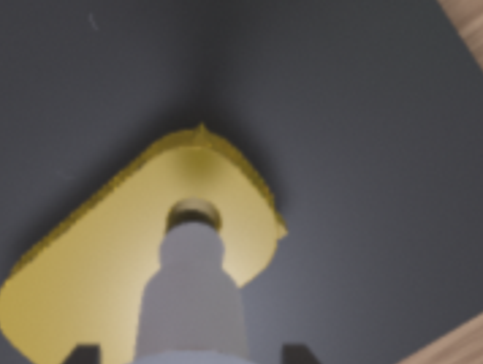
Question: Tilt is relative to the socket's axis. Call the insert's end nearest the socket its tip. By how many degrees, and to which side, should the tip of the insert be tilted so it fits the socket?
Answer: 2.9° to the right

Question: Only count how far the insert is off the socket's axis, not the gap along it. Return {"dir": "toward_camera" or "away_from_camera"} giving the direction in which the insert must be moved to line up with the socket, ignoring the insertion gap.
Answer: {"dir": "away_from_camera"}

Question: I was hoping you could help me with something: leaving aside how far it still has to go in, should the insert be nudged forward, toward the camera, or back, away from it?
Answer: back
